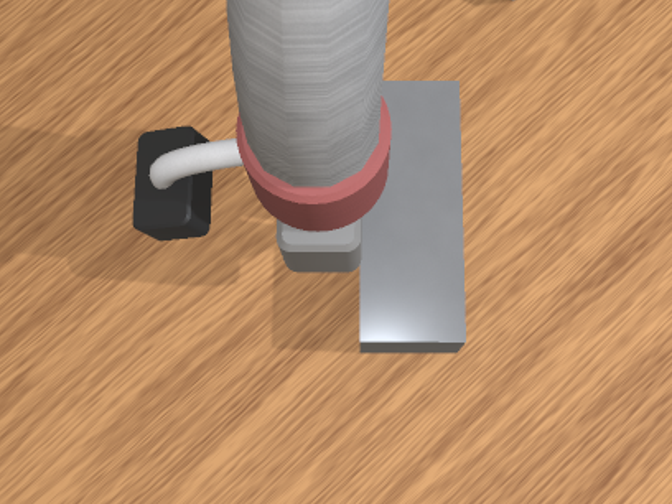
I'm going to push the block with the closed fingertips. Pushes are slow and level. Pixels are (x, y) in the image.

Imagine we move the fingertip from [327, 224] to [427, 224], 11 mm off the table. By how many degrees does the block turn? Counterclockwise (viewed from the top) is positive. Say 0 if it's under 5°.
0
